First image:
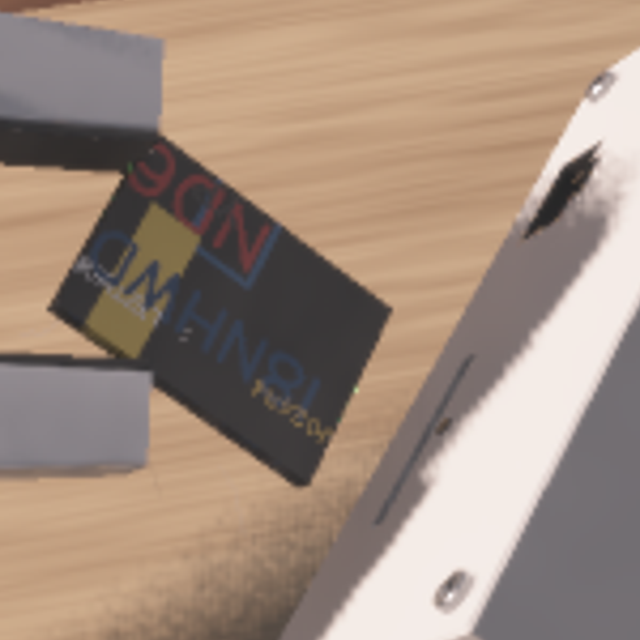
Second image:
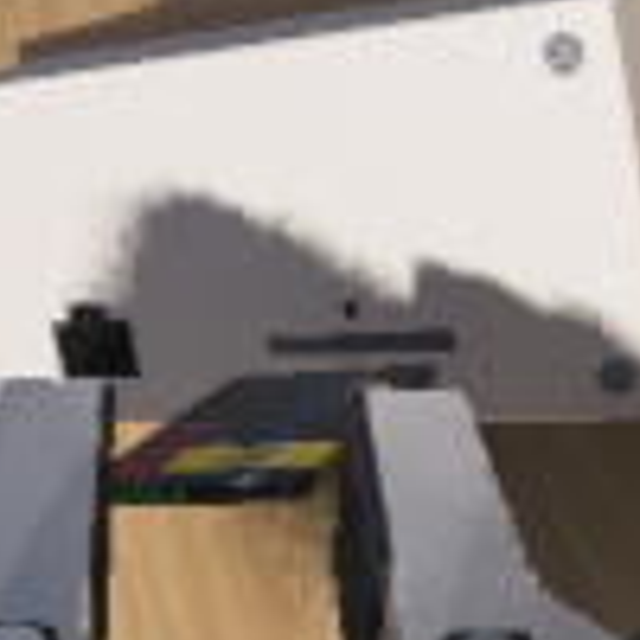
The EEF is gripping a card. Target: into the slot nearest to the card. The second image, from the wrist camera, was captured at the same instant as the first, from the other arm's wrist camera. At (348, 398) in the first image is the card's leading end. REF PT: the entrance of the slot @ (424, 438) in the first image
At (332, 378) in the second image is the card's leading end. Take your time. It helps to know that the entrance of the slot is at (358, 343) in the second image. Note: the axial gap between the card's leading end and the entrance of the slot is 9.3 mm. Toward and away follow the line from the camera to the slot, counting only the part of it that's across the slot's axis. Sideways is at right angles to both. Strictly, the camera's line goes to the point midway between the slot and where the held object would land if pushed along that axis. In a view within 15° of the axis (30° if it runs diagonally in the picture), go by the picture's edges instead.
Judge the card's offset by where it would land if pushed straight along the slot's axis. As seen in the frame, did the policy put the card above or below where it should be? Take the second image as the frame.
Below

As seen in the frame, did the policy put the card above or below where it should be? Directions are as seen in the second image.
Below

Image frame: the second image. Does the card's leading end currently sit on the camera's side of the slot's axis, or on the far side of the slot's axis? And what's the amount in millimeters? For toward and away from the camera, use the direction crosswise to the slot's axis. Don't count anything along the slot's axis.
camera's side, 1.0 mm

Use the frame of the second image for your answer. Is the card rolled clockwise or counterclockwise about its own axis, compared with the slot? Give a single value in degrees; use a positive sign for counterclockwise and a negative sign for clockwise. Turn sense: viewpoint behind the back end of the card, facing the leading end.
1

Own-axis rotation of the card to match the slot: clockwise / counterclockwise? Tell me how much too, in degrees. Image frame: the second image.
clockwise, 1°

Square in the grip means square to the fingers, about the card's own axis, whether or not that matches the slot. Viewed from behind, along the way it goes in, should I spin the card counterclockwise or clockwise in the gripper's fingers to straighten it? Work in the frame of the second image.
clockwise

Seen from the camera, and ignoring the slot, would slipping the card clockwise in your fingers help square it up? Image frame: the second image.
Yes

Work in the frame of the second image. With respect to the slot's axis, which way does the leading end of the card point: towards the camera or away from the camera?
away

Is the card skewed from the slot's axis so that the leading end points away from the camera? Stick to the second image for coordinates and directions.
yes
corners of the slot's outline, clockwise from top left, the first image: (464, 358), (476, 352), (382, 522), (370, 528)
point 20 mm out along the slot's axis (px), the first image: (281, 320)
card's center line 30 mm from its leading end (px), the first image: (117, 229)
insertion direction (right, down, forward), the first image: [0.73, 0.61, 0.32]
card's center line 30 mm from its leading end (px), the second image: (193, 486)
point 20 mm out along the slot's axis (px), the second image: (266, 407)
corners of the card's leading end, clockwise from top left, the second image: (234, 376), (433, 361), (436, 380), (238, 394)
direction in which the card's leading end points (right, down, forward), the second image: [0.49, -0.18, 0.85]
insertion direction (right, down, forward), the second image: [0.55, -0.20, 0.81]
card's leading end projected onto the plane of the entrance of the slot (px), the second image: (372, 350)
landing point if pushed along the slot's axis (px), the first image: (414, 452)

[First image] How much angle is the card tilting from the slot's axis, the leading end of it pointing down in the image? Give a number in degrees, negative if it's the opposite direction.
-3
